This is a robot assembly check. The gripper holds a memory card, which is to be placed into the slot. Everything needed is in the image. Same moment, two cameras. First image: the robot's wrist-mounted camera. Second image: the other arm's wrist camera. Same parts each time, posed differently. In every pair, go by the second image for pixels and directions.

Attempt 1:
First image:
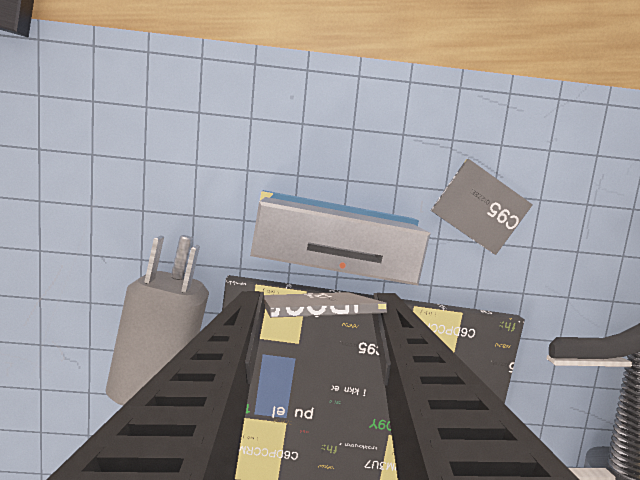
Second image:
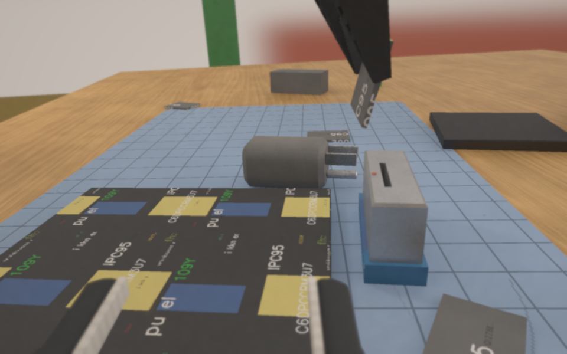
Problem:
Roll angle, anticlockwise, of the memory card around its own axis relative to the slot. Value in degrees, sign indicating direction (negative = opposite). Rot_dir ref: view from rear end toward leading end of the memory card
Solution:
+10
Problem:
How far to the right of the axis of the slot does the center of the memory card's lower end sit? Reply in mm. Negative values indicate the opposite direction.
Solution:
-11
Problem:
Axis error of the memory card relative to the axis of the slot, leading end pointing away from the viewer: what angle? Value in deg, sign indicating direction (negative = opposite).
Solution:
+5
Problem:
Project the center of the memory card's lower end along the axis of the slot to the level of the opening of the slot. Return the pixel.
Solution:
(356,163)

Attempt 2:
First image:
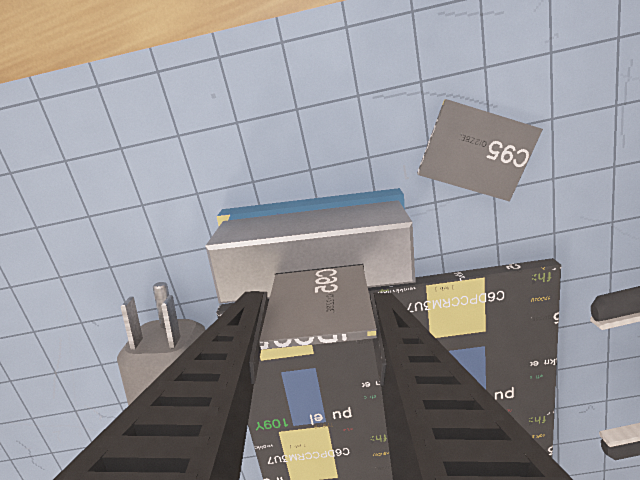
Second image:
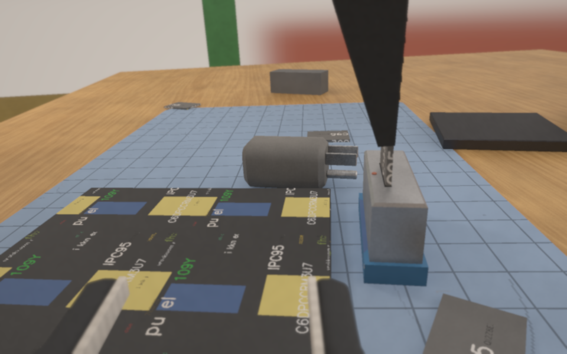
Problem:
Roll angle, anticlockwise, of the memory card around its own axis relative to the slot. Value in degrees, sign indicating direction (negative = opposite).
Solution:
0
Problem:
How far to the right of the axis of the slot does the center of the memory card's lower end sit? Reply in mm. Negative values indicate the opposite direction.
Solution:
0
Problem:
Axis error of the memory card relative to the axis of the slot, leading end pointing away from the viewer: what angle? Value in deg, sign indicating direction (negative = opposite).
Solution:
0
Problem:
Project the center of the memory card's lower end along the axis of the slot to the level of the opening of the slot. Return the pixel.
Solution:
(385,174)

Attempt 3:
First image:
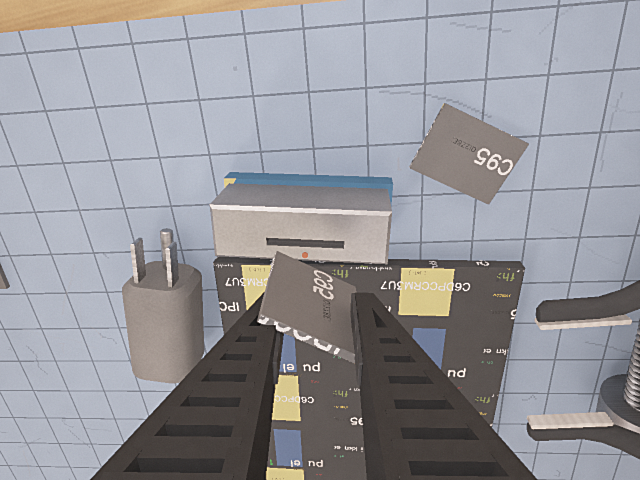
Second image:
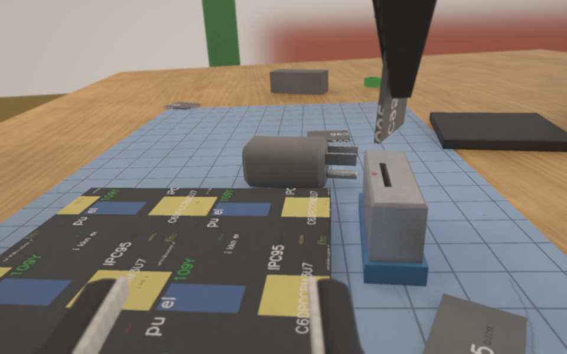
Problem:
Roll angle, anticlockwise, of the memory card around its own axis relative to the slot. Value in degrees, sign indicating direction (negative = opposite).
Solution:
-26
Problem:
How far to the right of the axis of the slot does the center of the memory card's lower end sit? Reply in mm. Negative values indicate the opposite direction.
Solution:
+1
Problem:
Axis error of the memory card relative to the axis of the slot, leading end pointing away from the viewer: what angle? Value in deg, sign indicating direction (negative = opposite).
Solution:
+4
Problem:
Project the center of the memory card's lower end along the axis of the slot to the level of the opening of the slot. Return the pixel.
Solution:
(386,179)

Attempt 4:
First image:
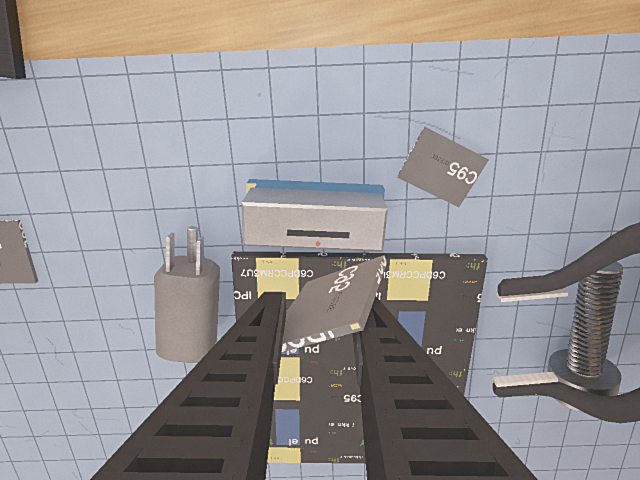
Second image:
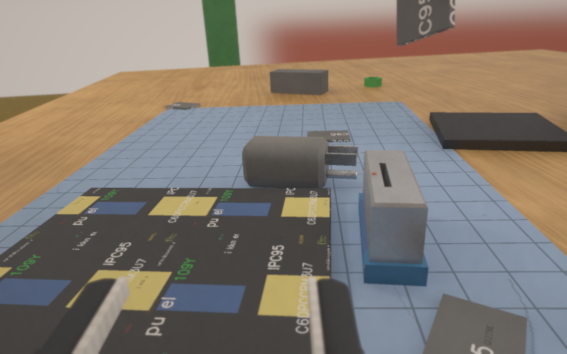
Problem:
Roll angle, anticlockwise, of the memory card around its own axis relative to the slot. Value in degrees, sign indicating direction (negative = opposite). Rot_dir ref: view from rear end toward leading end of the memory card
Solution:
+30
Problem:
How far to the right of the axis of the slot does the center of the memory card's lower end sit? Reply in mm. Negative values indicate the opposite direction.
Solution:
+10
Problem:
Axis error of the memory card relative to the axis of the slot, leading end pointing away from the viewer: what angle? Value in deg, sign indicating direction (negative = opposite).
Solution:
-16
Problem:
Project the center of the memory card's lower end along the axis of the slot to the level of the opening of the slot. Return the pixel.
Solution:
(411,182)

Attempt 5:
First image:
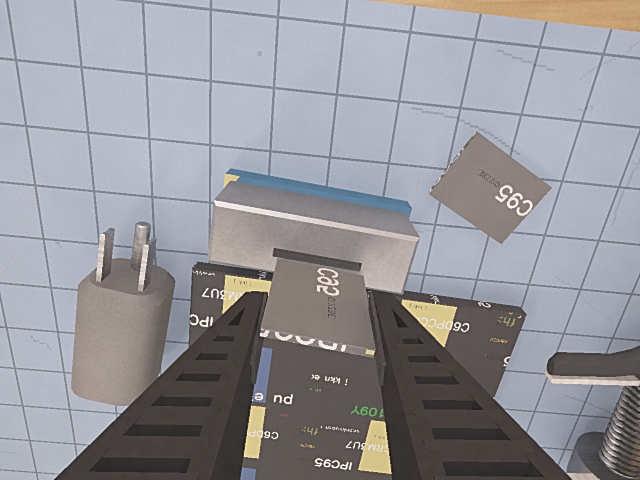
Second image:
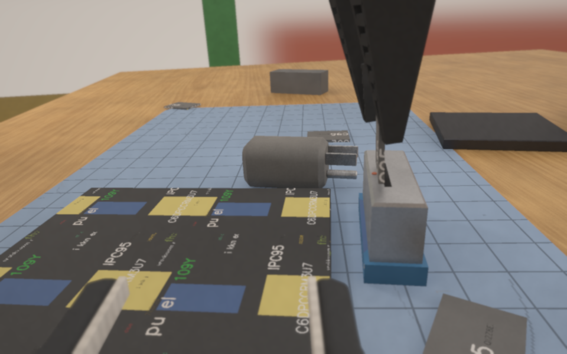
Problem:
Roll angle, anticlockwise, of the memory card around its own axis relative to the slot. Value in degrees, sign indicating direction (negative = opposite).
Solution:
-2
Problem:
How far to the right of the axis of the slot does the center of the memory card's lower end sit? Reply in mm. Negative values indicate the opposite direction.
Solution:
-2
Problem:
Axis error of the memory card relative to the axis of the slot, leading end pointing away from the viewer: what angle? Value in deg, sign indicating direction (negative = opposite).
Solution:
0
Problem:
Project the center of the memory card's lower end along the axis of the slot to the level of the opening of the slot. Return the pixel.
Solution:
(379,175)

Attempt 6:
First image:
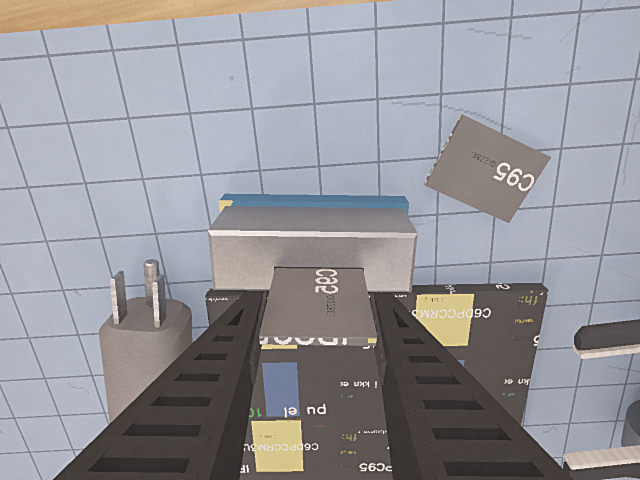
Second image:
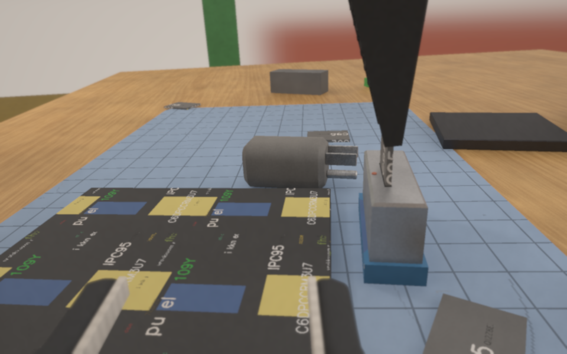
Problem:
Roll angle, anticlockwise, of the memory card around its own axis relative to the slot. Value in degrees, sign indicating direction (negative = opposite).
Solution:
0
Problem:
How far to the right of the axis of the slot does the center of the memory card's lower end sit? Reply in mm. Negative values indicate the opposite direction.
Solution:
0
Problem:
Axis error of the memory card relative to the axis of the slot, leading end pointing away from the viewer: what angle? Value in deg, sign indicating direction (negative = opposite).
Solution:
0
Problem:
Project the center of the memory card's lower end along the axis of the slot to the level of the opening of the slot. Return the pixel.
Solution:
(385,174)
